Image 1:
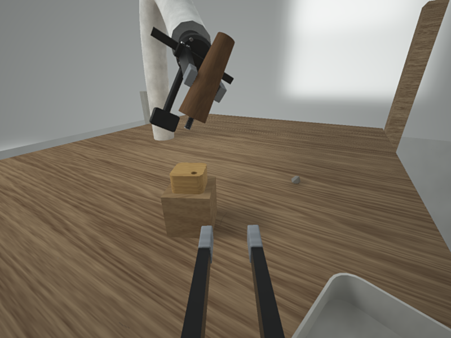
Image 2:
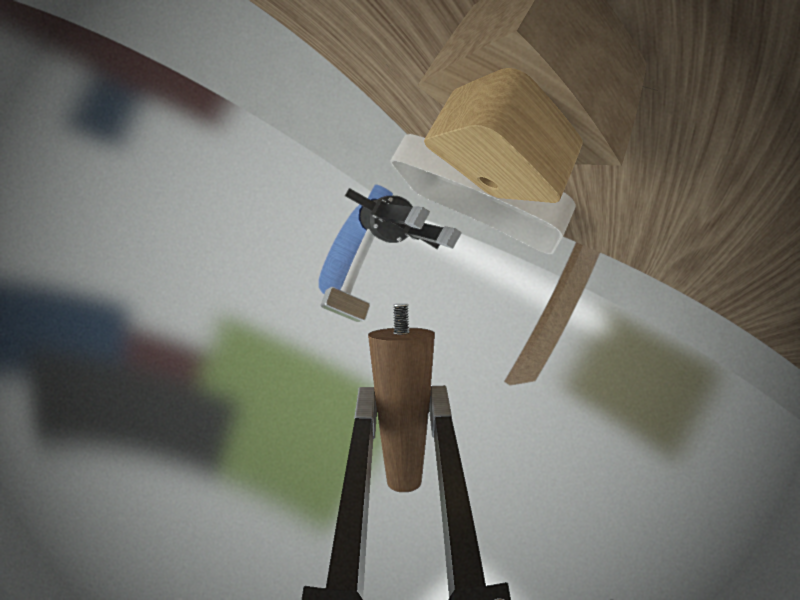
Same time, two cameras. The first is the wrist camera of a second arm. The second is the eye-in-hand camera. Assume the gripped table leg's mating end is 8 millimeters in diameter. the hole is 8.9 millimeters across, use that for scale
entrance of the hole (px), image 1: (194,172)
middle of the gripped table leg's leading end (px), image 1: (187,128)
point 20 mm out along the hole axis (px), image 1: (193,159)
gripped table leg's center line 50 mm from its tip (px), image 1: (205,86)
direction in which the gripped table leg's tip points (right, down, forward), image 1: [-0.43, 0.88, 0.19]
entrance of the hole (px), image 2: (488,183)
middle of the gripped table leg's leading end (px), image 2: (400,304)
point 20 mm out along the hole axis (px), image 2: (468,222)
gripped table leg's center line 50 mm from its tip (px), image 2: (402,401)
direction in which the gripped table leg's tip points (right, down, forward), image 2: [-0.02, -1.00, -0.10]
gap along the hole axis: 65.6 mm
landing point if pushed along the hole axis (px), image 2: (463,185)
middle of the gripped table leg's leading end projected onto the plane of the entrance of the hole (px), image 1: (191,179)
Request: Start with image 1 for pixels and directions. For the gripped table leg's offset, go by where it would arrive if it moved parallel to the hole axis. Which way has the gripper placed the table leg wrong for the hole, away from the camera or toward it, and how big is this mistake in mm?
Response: Toward the camera, 20.7 mm.
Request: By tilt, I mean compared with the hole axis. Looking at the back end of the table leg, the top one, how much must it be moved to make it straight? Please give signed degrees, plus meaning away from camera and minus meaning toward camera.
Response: -7°
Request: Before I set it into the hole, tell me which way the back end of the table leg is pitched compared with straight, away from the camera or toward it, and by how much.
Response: Away from the camera by 7°
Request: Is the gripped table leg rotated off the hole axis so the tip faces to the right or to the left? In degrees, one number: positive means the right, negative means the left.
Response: -28
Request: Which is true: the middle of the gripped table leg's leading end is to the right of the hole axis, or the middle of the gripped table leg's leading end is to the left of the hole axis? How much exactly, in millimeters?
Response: left, 4.1 mm
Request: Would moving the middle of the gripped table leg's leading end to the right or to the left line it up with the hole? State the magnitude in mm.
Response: right, 4.1 mm
